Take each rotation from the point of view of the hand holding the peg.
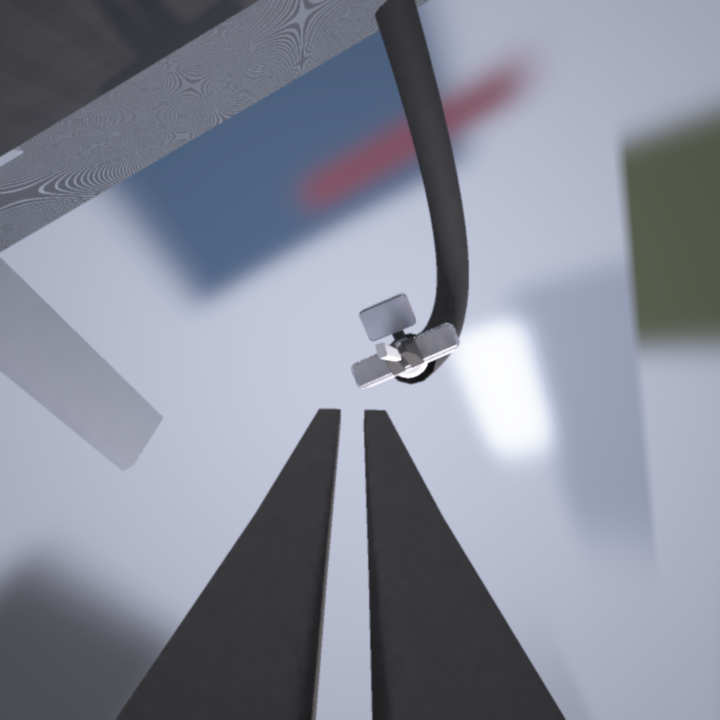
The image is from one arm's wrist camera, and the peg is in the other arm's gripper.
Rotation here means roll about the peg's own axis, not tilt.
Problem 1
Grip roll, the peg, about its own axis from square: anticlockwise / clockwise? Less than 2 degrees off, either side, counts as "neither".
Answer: Anticlockwise
